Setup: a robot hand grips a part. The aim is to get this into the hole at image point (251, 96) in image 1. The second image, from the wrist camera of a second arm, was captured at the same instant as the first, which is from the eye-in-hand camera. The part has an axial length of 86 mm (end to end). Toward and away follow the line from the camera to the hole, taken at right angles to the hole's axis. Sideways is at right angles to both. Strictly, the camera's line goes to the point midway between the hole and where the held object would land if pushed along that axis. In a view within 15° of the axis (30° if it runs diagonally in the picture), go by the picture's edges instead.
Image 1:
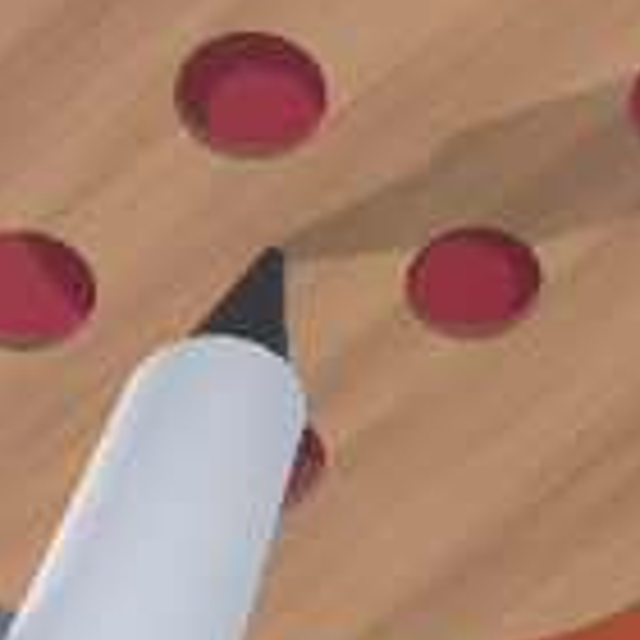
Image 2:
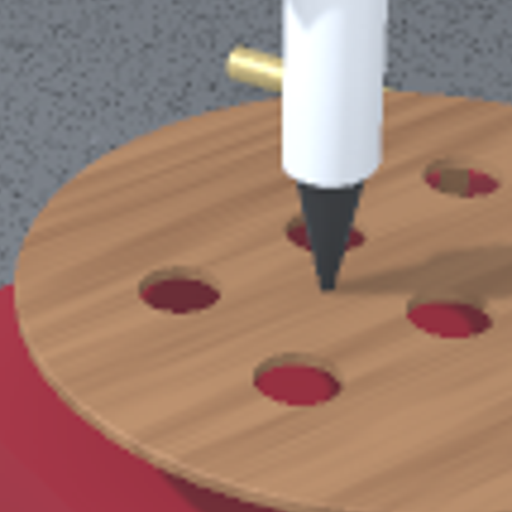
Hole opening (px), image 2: (326, 231)
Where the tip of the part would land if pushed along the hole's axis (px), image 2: (326, 289)
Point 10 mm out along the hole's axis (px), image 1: (230, 152)
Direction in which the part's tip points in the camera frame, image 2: [0.10, 0.79, 0.60]
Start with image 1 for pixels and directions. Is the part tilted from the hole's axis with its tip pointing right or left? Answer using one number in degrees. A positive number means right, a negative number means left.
2
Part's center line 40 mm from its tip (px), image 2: (334, 46)
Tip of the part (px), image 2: (327, 288)
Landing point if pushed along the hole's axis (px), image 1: (273, 256)
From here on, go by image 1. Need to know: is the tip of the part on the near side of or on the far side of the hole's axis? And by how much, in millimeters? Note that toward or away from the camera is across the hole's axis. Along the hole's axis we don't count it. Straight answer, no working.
Far side, 15.7 mm
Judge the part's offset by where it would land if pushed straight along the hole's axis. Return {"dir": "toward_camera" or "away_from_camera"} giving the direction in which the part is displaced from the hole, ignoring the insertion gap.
{"dir": "away_from_camera"}
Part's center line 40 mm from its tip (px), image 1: (150, 581)
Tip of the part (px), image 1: (273, 257)
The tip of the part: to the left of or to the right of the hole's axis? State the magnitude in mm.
Right, 6.4 mm
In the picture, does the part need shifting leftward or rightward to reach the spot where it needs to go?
It needs shifting leftward.
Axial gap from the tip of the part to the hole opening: 0.2 mm
